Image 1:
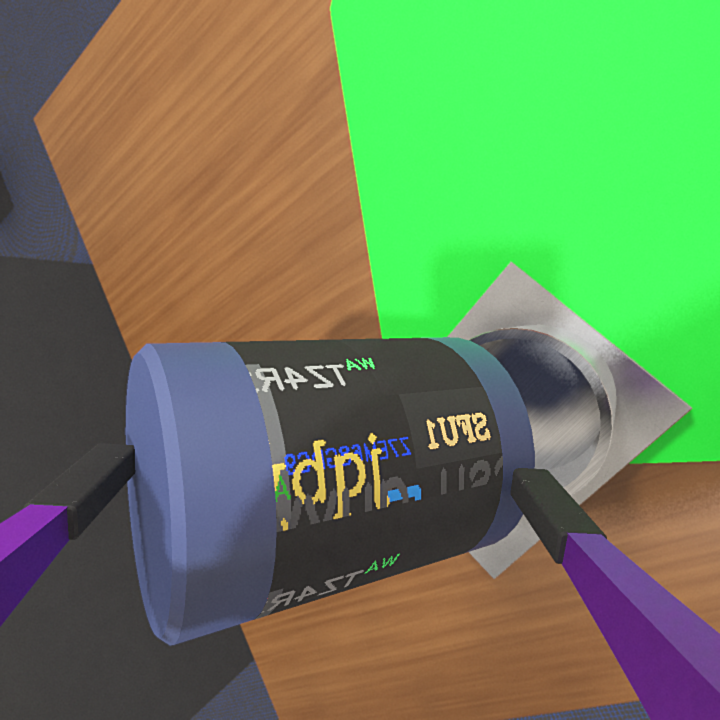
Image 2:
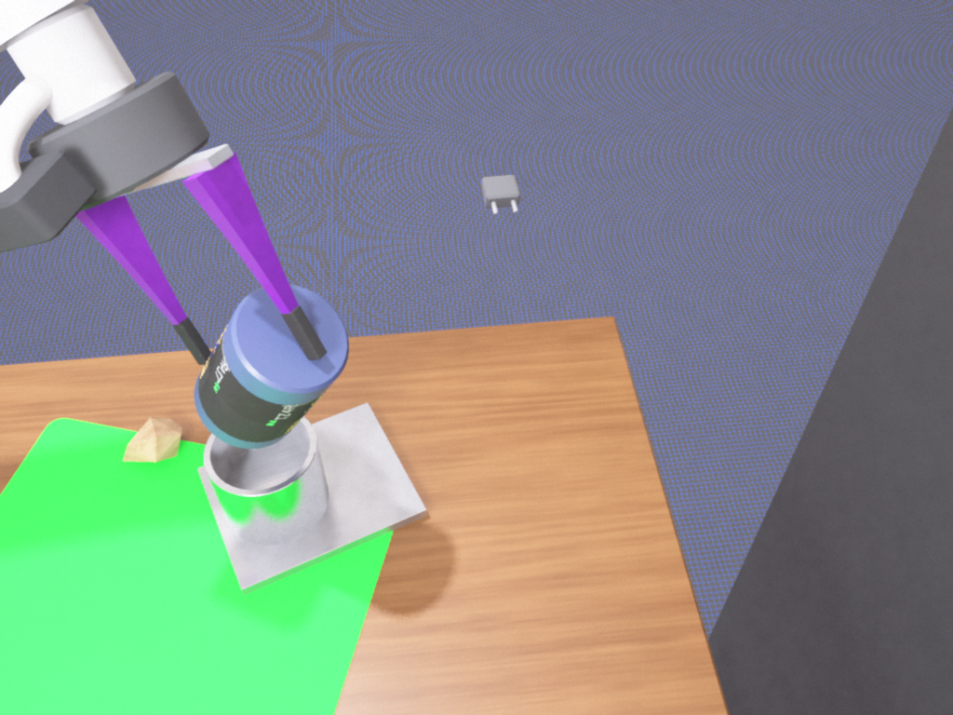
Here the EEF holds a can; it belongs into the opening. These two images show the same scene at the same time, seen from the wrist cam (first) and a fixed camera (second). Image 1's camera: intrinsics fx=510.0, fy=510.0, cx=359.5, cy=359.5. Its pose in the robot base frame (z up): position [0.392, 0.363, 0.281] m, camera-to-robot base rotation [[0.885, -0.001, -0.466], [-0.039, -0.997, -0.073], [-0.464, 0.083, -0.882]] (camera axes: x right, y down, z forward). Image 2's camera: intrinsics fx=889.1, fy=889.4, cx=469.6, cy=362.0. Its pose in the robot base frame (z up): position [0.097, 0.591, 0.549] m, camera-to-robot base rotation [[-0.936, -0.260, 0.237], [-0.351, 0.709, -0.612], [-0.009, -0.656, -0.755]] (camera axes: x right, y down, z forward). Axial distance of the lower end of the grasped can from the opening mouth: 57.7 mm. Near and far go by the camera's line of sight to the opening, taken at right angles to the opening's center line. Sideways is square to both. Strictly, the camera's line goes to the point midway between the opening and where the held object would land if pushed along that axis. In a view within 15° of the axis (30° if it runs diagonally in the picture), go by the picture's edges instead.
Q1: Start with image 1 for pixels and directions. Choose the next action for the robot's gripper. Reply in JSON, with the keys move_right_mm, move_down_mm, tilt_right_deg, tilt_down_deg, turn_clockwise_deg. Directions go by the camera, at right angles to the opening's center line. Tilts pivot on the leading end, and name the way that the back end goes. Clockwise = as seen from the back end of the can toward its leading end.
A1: {"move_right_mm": 5.7, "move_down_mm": 3.8, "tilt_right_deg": 31, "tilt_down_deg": 0, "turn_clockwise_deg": 0}
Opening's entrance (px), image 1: x=511, y=418
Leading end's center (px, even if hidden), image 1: x=456, y=439
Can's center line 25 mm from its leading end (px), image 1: x=389, y=449
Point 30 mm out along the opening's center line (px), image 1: x=494, y=434
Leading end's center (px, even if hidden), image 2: x=247, y=400
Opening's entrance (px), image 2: x=260, y=448
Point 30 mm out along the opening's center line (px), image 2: x=251, y=420
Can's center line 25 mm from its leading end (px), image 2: x=258, y=384
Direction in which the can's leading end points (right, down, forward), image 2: [-0.46, 0.41, 0.79]
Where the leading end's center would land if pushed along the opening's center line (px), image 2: x=264, y=455
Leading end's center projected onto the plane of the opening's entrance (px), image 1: x=498, y=408
